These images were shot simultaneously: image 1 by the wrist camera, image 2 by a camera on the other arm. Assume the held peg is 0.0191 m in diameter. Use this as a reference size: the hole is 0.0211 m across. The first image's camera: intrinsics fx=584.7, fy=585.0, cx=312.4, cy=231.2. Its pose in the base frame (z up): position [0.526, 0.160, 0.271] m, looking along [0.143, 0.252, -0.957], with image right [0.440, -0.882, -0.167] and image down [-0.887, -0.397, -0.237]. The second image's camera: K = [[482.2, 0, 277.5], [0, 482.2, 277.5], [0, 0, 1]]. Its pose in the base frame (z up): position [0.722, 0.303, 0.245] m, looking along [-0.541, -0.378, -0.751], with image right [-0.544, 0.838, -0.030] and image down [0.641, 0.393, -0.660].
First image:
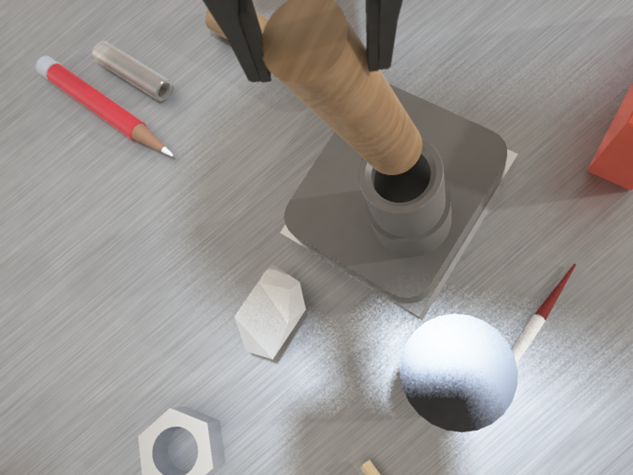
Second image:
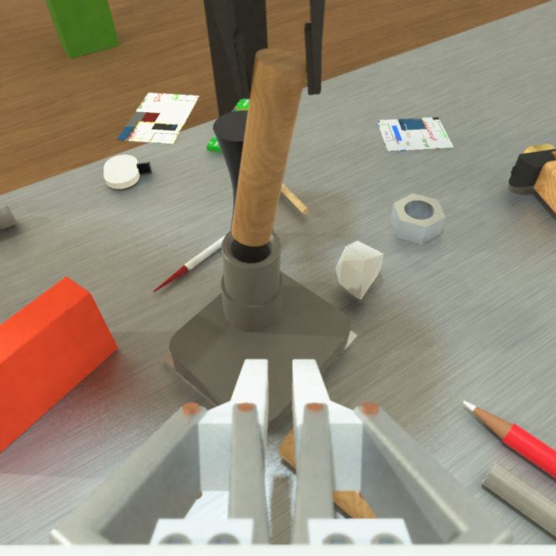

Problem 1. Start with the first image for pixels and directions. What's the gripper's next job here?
Swing the held peg's tail end 9° to the right and 6° further from the camera, pivoting on its tip. Shift the held peg 4.2 mm nearer to the camera. Then push it straight in.
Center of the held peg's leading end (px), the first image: [393, 147]
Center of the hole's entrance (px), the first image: [400, 172]
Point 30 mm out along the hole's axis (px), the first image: [390, 136]
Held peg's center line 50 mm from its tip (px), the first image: [349, 93]
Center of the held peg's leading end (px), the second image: [251, 233]
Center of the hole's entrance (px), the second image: [251, 244]
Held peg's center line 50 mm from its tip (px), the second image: [267, 139]
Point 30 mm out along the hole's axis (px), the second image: [250, 200]
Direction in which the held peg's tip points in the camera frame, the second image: [-0.17, 0.70, 0.69]
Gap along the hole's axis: 12.9 mm
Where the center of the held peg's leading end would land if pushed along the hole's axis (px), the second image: [251, 251]
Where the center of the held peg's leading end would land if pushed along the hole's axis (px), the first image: [397, 162]
